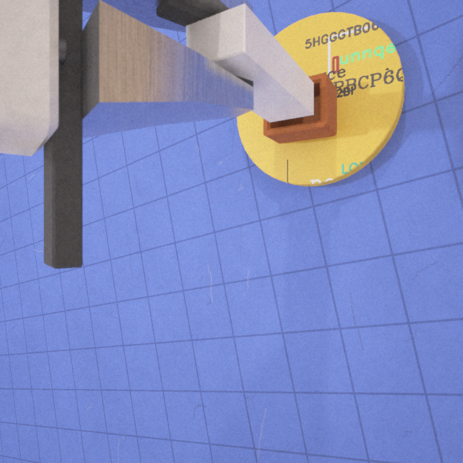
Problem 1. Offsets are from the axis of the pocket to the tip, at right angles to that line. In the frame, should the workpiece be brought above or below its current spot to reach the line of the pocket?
Above
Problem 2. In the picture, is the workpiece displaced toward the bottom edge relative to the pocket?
Yes
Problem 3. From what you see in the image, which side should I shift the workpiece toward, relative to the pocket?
The left
